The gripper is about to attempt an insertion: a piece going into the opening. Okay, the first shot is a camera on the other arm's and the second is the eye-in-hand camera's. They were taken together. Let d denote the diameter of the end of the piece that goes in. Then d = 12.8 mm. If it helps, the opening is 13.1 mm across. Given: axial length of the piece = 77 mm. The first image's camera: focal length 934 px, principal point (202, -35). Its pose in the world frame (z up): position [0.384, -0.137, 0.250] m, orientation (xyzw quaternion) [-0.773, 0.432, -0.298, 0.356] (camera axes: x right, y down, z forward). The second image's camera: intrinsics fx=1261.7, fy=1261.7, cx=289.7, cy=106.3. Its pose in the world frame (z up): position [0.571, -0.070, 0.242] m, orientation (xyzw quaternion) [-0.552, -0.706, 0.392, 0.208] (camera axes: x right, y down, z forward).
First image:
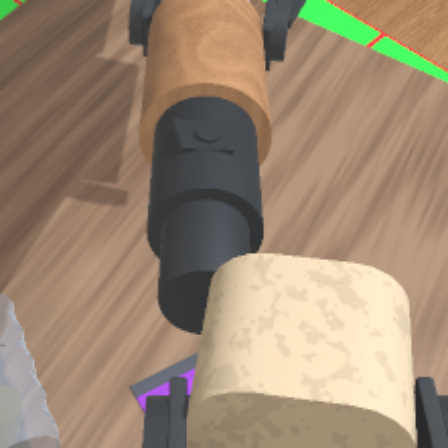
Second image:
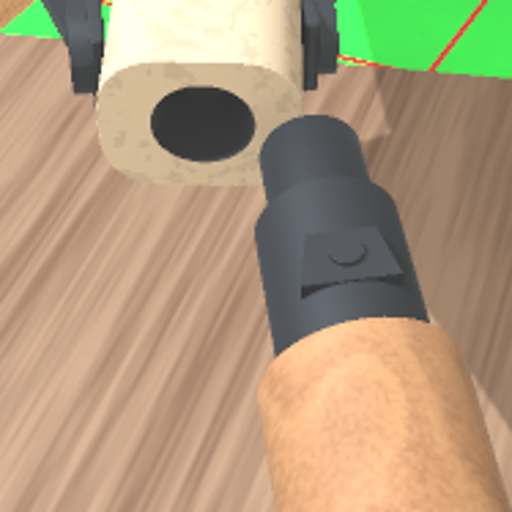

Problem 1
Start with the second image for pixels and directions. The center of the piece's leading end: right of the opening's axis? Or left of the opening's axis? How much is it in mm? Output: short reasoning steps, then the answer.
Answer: Tip at (309, 149), opening at (203, 125)
Gap along the axis ≈ 1.9 mm
Pushed straight in, it lands at (308, 139)
Its miss has a component of 106.0 px right
Scale that way ≈ 8.02 px/mm
Offset = 106.0 / 8.02 = 13.2 mm
Final answer: 13.2 mm right

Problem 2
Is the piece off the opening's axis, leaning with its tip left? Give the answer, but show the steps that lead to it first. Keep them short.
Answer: Tip at (309, 149)
30 mm back along its center line: (354, 346)
If it were straight, that would be at (314, 346)
The difference has a component of 40.3 px right
At about 9.32 px/mm, that's 40.3 / 9.32 = 4.3 mm
Its rear end leans asin(4.3 / 30) = 8° that way, so its tip points left
Final answer: yes

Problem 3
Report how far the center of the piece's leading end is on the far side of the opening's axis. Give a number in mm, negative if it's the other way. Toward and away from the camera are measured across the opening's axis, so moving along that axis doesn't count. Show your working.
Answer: The second image: tip at (309, 149), opening at (203, 125)
The first image: tip at (205, 303), opening at (304, 314)
Let g be the gap along the axis, d the offset away from the second image's camera, and s the offset to the right in the second image
s ≈ 13.2 mm
In the second image it looks 2.2 mm out along the axis: 0.69 g + 0.73 d - 0.04 s = 2.2
In the first image it looks 0.0 mm out along the axis: 0.76 g - 0.65 d = 0.0
Solving: g = 1.8 mm, d = 2.1 mm
Final answer: 2.1

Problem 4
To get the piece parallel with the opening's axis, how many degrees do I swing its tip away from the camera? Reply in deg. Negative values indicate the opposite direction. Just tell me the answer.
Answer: 1
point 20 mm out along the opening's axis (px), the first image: (311, 205)
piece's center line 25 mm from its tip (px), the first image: (205, 177)
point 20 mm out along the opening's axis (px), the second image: (195, 246)
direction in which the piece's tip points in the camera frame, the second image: [-0.15, -0.68, 0.72]
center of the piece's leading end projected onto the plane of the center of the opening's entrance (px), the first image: (203, 314)

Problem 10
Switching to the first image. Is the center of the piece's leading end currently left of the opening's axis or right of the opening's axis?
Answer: left

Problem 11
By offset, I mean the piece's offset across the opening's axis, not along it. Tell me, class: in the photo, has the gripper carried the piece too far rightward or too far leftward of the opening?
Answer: It has carried it too far leftward.

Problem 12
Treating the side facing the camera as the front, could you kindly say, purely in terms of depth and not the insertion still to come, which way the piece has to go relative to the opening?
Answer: Toward the front

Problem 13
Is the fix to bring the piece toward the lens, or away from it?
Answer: Toward the lens, 3.0 mm.
